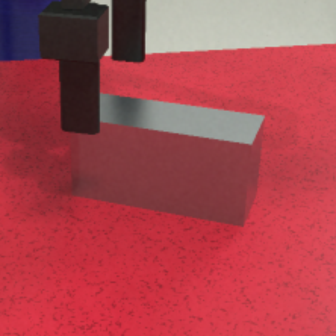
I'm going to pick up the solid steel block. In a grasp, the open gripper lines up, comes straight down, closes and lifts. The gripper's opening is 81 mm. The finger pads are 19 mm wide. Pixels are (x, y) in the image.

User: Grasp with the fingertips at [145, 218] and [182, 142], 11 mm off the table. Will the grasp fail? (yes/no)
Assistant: no
